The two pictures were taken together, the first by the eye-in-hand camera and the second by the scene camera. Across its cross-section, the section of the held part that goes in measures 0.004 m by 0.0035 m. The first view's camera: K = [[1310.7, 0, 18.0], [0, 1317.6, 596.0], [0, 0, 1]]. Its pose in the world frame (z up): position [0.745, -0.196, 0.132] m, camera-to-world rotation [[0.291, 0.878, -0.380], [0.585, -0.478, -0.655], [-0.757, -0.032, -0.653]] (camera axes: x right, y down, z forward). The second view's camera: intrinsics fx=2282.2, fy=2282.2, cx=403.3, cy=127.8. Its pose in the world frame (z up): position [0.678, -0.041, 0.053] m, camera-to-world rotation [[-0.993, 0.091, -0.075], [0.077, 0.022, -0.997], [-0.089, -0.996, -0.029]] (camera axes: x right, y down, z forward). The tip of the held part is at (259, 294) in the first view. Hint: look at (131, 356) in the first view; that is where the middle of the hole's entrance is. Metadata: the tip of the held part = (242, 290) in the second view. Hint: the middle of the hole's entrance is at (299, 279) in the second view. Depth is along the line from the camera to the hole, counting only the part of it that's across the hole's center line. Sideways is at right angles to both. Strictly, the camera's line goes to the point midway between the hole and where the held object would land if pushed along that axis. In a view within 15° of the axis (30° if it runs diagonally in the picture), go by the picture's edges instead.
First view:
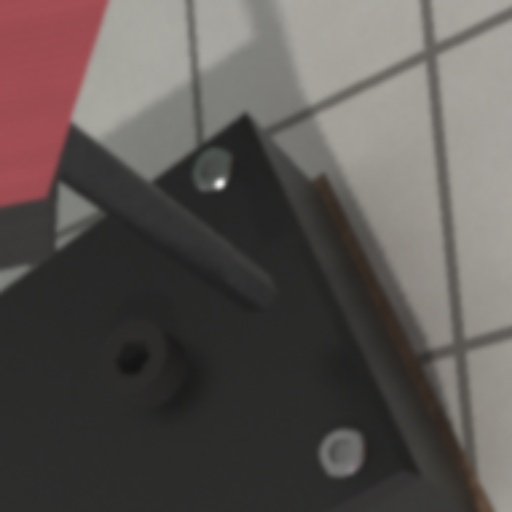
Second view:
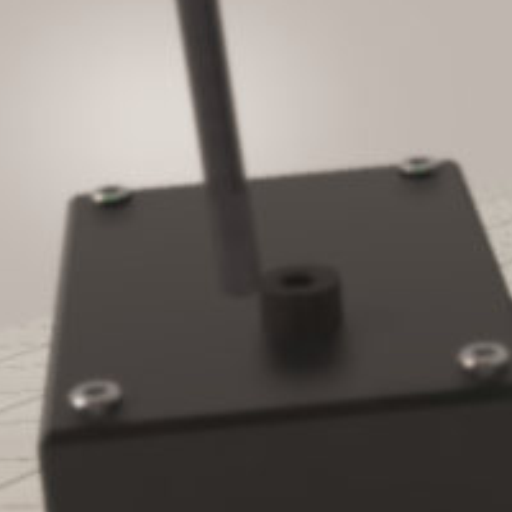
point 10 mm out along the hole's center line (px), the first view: (82, 325)
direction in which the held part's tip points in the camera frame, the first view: [0.56, 0.11, 0.82]
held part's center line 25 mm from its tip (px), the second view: (202, 31)
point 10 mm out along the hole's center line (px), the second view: (291, 185)
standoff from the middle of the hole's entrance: 5.8 mm
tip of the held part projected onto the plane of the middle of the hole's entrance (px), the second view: (247, 348)
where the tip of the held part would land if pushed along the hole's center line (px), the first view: (283, 314)
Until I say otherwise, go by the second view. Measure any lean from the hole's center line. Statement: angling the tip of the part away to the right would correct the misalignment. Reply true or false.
false
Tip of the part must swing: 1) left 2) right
1
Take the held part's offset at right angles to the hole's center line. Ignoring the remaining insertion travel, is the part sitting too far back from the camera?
No.
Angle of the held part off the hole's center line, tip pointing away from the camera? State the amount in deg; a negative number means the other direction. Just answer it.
0
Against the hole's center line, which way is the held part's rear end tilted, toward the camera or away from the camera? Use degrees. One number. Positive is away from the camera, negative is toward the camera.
0
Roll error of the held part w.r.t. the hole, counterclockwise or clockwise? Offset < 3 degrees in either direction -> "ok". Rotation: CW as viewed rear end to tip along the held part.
ok
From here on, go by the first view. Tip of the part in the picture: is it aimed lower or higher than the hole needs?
higher
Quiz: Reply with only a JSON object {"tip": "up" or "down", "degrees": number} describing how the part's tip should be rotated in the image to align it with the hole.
{"tip": "down", "degrees": 2}
